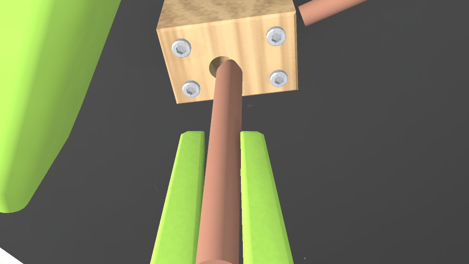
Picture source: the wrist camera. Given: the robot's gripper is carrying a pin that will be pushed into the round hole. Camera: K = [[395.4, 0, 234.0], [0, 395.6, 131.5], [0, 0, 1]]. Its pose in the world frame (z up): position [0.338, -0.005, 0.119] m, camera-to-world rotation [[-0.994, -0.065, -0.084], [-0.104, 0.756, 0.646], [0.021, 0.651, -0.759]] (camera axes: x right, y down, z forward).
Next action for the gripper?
Swing the pin's tail end 2.7° to the right, pivoting on its leading end. Shift the pin 2 mm to the left and 6 mm away from the viewer. Then push it straight in.

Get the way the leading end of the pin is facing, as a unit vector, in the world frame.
[-0.05, -0.02, -1.00]

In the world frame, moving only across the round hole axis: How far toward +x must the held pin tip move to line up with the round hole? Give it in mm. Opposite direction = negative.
1

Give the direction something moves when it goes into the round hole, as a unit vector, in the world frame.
[0.00, 0.00, -1.00]
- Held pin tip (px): (230, 65)
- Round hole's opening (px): (222, 68)
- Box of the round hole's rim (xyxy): [209, 56, 236, 79]
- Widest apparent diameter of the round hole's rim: 27 px
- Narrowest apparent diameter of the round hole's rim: 23 px
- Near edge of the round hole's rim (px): (222, 56)
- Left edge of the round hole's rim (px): (209, 68)
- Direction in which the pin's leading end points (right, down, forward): [0.03, -0.66, 0.75]
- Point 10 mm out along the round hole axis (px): (222, 88)
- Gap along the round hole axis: 8 mm
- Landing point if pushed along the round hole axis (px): (229, 48)
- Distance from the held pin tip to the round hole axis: 6 mm
